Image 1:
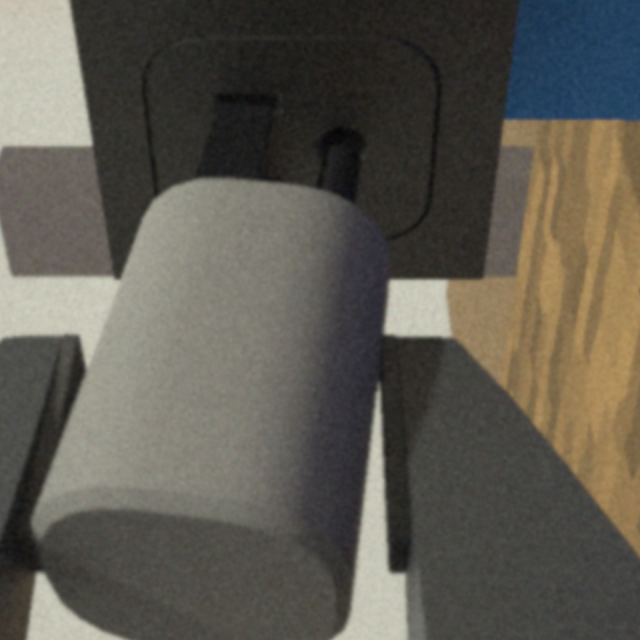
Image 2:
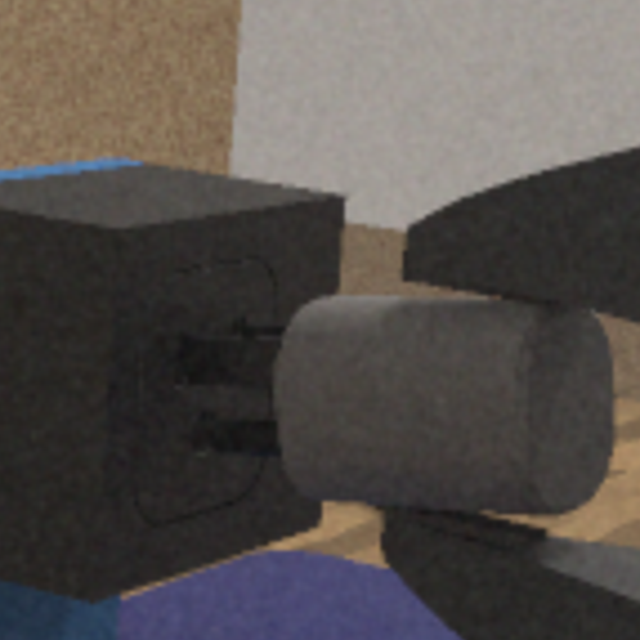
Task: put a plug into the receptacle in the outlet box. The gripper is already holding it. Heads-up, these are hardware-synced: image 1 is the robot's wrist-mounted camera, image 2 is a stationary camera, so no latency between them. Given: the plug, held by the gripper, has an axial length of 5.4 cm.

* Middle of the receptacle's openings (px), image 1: (293,146)
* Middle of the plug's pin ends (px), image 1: (292,153)
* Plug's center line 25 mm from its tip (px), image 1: (254,316)
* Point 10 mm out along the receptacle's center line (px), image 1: (291,203)
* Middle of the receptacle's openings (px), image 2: (207,390)
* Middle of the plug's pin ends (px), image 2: (217,391)
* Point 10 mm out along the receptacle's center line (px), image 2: (270,403)
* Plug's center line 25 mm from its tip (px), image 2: (376,399)
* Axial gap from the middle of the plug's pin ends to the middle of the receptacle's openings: 1.4 mm
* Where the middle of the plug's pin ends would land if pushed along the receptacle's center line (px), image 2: (208,390)
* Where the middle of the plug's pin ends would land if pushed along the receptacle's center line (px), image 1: (293,145)

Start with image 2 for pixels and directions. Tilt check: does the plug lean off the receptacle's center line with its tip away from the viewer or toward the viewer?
Away

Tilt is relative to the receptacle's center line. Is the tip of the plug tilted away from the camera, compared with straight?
Yes

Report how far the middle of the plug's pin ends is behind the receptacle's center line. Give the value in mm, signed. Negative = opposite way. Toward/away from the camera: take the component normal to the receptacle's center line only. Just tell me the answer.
0.2

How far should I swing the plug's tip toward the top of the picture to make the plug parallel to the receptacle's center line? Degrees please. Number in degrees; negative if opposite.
7

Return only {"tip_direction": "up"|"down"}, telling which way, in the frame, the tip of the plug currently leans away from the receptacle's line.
{"tip_direction": "down"}
